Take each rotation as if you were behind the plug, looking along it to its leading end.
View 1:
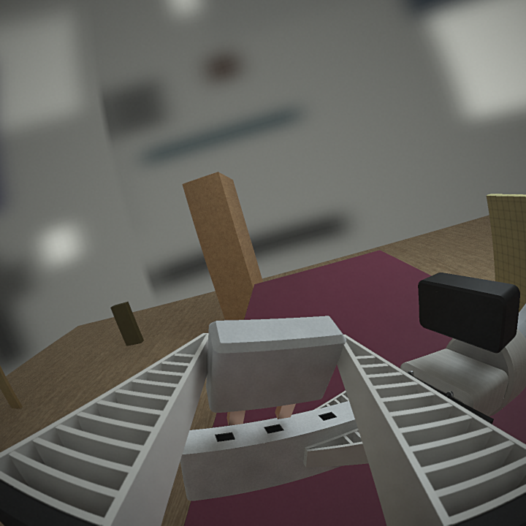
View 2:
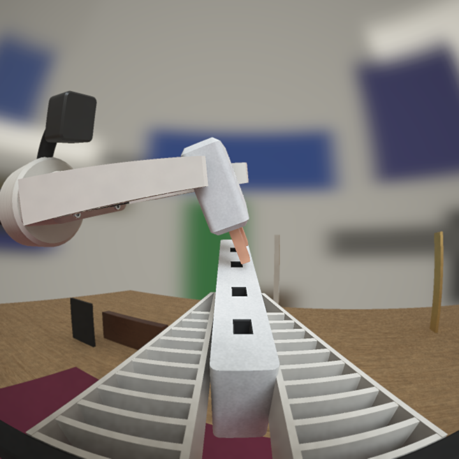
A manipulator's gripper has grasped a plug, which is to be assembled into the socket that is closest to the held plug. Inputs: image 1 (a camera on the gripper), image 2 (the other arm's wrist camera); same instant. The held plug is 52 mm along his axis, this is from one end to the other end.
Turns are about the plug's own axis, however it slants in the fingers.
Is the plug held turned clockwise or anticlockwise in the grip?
Anticlockwise

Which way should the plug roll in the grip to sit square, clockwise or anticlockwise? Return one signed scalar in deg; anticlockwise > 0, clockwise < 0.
-17
